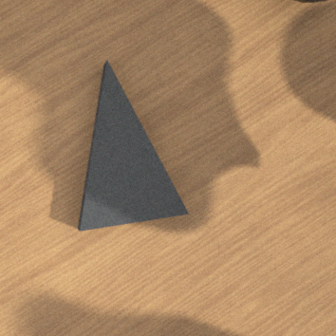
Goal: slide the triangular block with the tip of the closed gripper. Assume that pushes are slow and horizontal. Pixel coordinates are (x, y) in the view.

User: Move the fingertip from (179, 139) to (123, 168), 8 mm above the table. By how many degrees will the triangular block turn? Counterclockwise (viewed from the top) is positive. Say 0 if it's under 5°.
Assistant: 0
